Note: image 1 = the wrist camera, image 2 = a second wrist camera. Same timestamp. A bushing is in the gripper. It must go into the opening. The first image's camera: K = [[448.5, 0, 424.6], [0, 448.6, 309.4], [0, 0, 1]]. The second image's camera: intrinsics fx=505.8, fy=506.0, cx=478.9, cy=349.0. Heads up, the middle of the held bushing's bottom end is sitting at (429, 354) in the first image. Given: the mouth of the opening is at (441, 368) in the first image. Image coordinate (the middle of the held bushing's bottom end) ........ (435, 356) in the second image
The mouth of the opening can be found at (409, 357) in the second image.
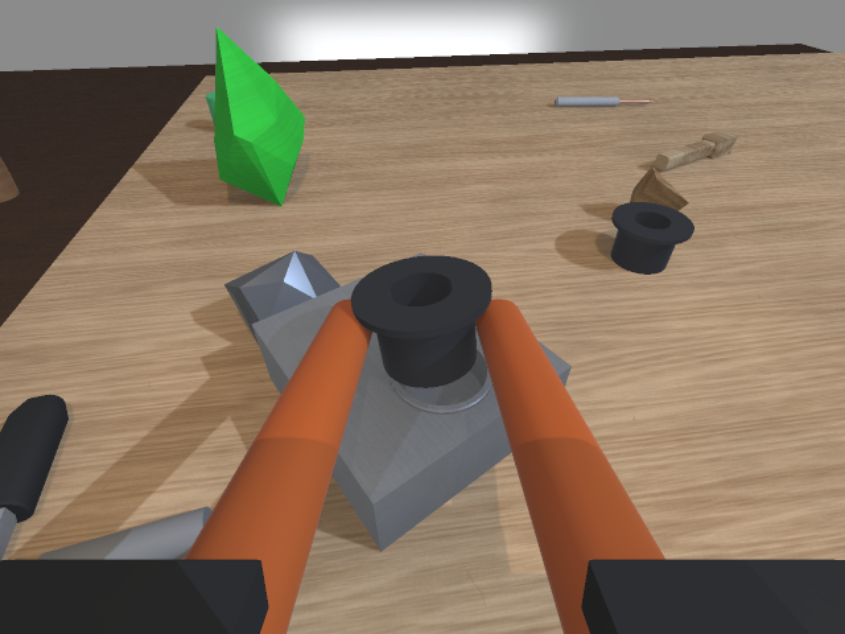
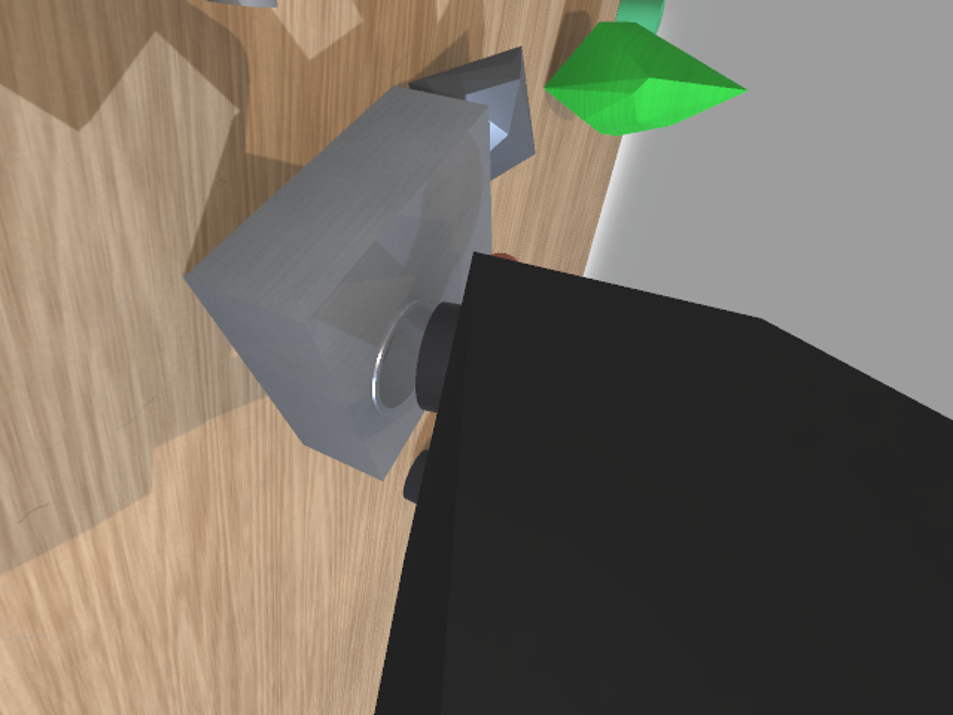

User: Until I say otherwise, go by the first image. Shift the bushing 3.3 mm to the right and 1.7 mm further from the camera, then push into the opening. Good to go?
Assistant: Not yet. Tilt the bushing's rear end 6.5° to the right and 7.0° nearer to the camera, pivoting on its leading end. Then make that move, and push it straight in.
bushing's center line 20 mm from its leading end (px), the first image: (420, 290)
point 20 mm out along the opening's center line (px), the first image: (443, 314)
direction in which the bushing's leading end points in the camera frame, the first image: [0.11, 0.82, 0.56]
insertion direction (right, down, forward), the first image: [0.00, 0.75, 0.66]
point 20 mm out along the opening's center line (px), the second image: (486, 386)
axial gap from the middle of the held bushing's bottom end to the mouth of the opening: 7.2 mm
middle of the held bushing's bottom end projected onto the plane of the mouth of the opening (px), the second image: (408, 345)
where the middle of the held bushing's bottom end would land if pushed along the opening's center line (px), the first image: (429, 372)
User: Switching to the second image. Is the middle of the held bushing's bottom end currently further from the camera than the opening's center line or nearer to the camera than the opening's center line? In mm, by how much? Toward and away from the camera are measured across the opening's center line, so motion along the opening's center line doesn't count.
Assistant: nearer, 2.8 mm
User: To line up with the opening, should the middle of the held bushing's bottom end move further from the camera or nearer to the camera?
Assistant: further
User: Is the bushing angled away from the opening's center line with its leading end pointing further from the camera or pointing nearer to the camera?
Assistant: nearer
